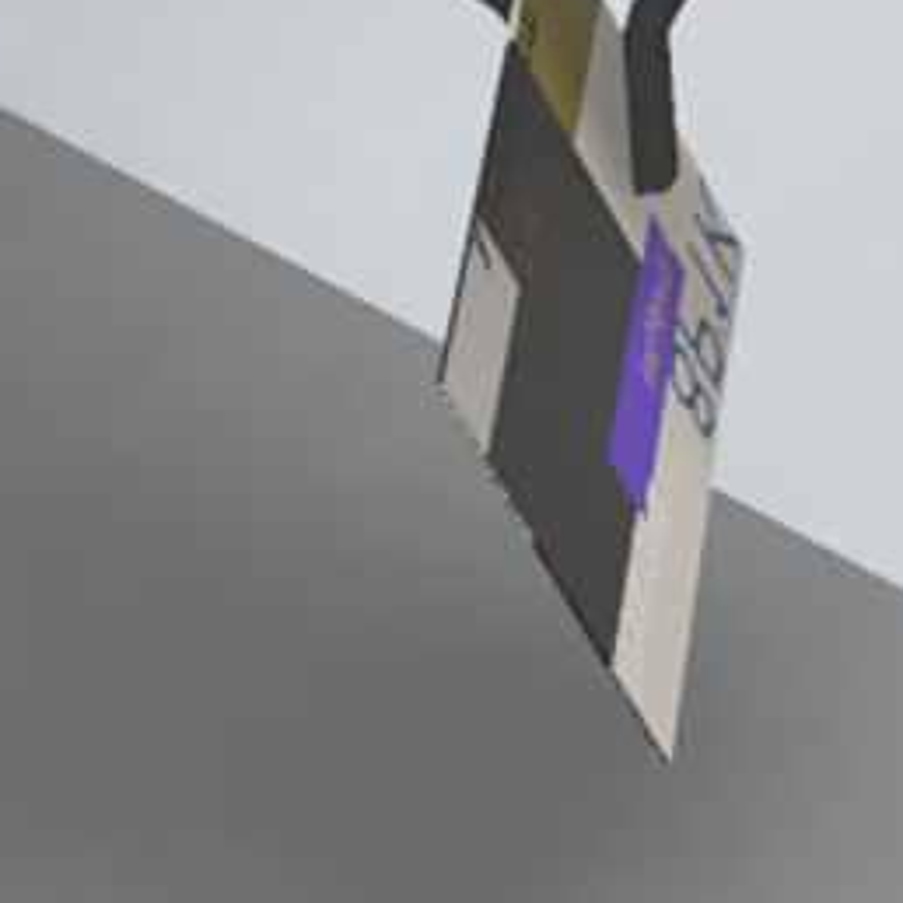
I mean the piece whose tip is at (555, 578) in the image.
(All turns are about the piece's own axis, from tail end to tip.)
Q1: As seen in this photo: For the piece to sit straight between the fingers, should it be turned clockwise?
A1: yes
